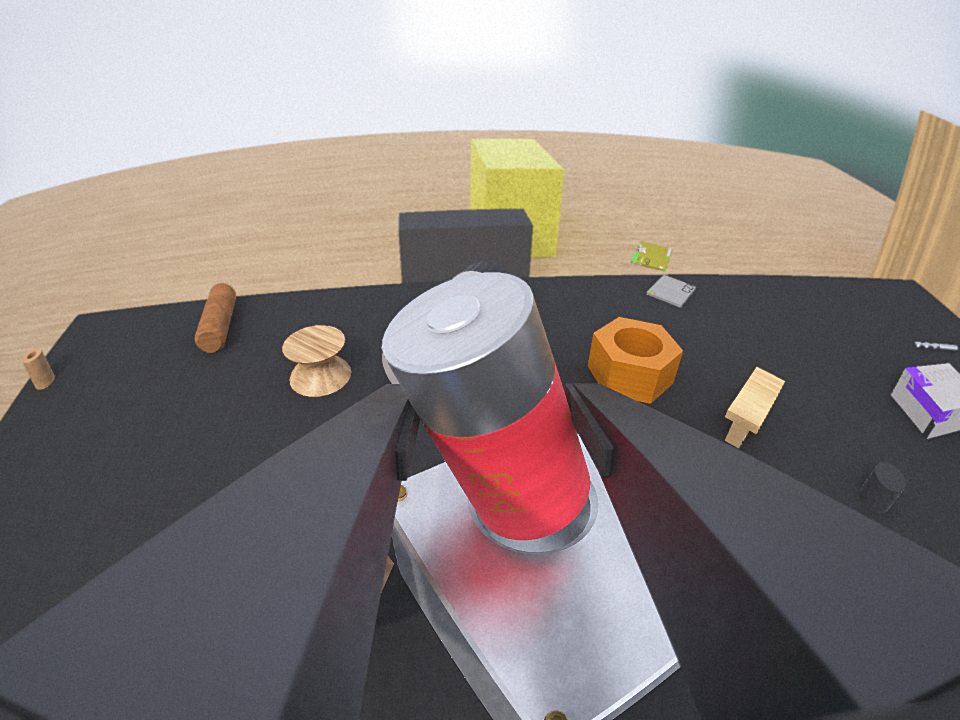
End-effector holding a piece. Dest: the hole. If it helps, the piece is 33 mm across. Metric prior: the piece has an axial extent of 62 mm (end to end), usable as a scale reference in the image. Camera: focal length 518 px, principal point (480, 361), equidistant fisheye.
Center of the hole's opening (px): (533, 498)
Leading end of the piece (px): (532, 490)
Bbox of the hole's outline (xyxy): [475, 455, 591, 548]
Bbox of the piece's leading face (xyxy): [477, 444, 590, 540]
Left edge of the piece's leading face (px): (477, 492)
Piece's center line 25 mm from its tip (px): (506, 432)
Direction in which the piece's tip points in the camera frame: [0.32, 0.74, 0.59]
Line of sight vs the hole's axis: 38°
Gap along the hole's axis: 6.8 mm
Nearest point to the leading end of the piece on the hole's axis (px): (535, 484)
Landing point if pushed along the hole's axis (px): (530, 504)
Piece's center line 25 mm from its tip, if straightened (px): (541, 426)

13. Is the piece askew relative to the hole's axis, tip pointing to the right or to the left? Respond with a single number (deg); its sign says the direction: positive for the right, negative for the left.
19

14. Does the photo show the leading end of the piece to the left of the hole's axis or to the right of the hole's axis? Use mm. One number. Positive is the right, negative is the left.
-0.7

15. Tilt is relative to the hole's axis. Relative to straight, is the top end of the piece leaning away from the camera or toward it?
It leans 5 degrees toward the camera.

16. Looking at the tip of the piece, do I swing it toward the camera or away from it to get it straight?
Toward

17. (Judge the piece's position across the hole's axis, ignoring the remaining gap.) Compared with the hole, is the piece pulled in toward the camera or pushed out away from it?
Pulled in
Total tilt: 20°
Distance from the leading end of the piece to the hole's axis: 2.4 mm
